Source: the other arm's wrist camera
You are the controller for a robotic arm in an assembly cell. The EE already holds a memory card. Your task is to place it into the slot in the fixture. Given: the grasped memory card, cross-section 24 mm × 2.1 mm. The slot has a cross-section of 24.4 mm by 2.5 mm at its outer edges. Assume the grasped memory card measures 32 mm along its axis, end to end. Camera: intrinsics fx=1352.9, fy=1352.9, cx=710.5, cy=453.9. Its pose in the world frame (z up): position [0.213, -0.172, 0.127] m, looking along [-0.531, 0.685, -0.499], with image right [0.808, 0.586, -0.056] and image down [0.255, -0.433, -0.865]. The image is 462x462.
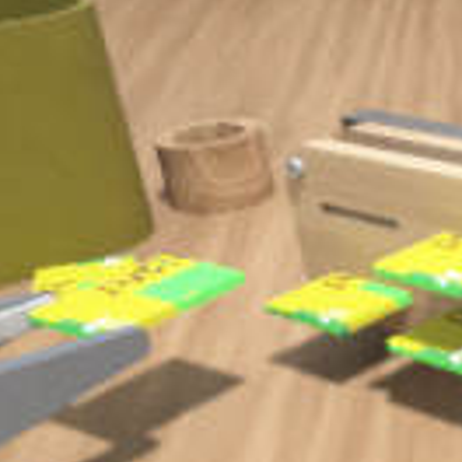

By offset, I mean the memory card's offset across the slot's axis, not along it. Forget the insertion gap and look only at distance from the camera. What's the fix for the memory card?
Move it toward the camera.
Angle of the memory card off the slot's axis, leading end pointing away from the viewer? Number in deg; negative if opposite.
3
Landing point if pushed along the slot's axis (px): [322, 220]
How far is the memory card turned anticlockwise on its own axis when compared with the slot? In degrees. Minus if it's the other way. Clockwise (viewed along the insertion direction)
0
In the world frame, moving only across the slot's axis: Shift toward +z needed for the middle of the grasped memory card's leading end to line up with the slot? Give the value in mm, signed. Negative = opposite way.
3.0
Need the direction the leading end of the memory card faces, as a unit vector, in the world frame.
[-0.06, 1.00, 0.01]
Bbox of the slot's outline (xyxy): [319, 202, 399, 231]
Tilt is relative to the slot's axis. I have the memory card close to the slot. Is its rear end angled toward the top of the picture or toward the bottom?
Bottom
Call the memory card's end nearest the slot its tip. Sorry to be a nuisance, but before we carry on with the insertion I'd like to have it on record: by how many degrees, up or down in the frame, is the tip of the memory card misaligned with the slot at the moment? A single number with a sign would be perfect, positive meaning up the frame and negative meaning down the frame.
+2°
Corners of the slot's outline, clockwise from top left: [319, 202], [397, 220], [399, 231], [322, 213]
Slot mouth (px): [358, 216]
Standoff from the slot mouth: 30.2 mm
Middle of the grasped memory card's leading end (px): [205, 267]
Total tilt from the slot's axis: 4°
